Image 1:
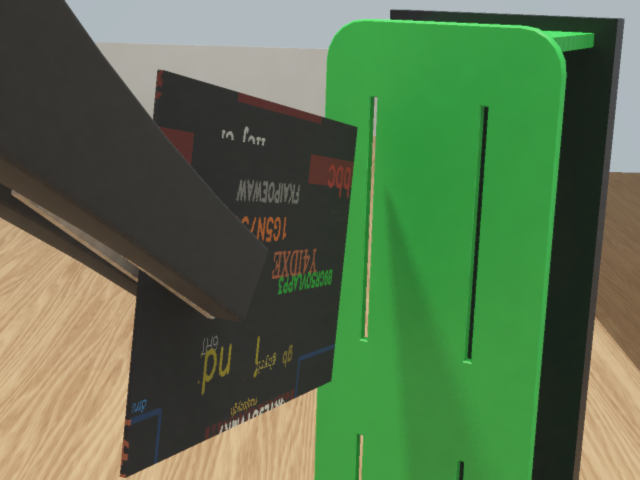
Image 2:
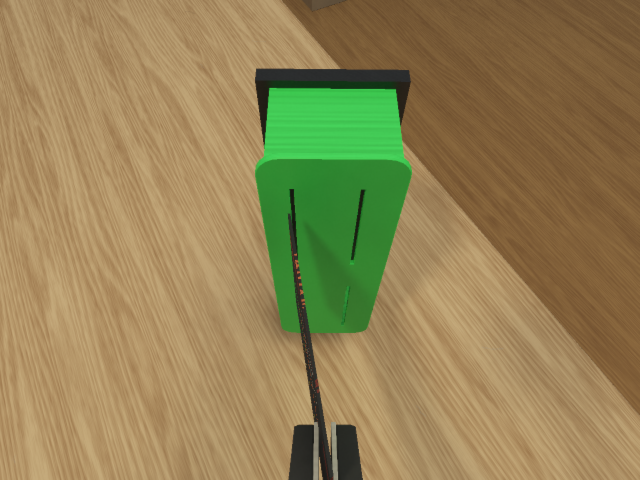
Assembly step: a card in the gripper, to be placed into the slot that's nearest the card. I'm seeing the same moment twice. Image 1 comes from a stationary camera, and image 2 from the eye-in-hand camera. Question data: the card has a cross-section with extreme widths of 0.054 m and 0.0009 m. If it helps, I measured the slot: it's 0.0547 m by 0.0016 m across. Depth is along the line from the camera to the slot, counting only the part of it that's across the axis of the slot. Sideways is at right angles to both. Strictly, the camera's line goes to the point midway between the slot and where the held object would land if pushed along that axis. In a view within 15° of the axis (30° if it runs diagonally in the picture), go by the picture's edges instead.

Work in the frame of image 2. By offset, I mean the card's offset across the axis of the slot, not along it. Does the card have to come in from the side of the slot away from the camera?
Yes
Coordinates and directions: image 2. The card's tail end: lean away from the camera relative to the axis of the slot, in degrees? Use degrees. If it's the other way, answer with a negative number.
-12
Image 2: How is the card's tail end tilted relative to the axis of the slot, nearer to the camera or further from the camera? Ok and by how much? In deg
Nearer, 12 degrees
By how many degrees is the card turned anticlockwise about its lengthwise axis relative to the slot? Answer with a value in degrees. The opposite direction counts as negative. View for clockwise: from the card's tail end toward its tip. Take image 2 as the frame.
1
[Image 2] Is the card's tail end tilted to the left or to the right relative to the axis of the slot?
Right
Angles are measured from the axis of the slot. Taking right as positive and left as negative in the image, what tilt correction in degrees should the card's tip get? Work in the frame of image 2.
8°
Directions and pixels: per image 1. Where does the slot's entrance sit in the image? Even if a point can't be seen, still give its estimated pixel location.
[368, 222]
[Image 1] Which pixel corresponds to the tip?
[342, 254]
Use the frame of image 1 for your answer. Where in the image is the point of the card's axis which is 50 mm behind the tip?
[249, 264]
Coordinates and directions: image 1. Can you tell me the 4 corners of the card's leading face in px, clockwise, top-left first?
[353, 133], [357, 133], [332, 374], [328, 374]
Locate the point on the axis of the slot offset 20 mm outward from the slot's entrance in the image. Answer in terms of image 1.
[324, 240]
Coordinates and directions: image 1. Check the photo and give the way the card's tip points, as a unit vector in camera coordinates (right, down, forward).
[0.33, -0.02, 0.94]
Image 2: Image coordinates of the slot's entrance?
[294, 231]
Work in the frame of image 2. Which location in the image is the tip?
[293, 262]
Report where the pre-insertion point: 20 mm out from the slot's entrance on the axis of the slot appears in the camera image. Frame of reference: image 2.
[292, 276]
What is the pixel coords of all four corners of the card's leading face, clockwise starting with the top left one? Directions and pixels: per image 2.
[287, 216], [290, 215], [297, 299], [295, 300]
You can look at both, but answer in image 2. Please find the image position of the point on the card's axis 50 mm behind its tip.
[311, 380]
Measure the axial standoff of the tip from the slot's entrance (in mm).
11.3 mm
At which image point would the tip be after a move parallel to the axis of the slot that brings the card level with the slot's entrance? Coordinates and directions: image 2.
[294, 237]
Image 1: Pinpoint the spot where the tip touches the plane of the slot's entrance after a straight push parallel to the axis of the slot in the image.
[366, 243]
